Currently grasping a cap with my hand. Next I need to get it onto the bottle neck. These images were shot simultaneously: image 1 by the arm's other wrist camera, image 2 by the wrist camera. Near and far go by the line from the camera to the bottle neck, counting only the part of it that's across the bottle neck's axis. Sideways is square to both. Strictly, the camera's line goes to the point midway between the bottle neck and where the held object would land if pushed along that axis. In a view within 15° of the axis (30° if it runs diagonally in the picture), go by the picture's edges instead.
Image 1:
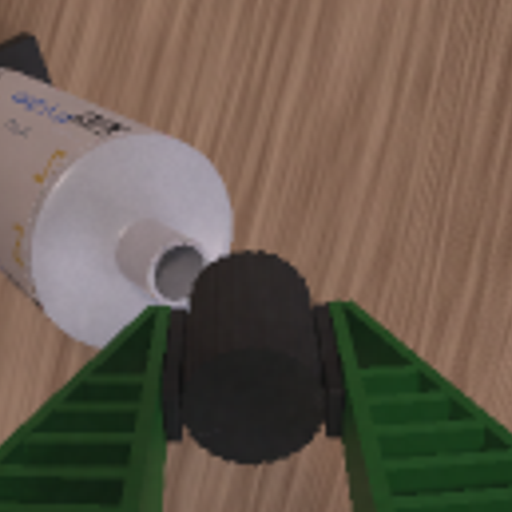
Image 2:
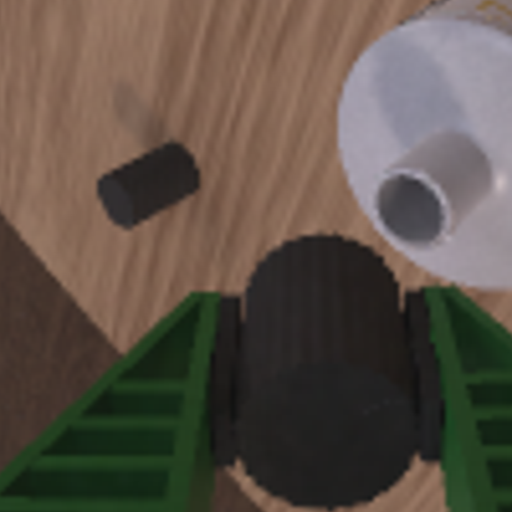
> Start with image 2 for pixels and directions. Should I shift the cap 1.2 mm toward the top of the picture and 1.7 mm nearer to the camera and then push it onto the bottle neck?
No. Swing the cap's tail end 22° toward the top of the picture and 25° further from the camera, pivoting on its leading end. Then make that move, and guide it straight on.
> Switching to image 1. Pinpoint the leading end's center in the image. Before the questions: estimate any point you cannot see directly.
[249, 304]
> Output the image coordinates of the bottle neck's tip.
[180, 273]
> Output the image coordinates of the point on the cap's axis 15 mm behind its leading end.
[251, 359]
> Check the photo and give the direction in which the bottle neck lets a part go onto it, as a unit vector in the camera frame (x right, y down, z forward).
[-0.57, -0.18, 0.80]
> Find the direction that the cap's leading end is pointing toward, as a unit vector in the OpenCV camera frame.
[-0.04, -0.31, 0.95]
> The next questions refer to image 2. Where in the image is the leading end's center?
[322, 303]
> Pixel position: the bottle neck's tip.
[409, 209]
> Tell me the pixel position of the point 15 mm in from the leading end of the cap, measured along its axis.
[324, 374]
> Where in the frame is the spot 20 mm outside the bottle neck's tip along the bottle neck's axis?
[326, 286]
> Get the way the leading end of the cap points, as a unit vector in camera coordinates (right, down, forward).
[-0.04, -0.31, 0.95]
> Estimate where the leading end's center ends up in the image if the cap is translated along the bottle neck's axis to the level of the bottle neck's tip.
[408, 223]
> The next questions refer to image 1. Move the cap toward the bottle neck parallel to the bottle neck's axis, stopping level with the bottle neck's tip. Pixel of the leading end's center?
[180, 261]
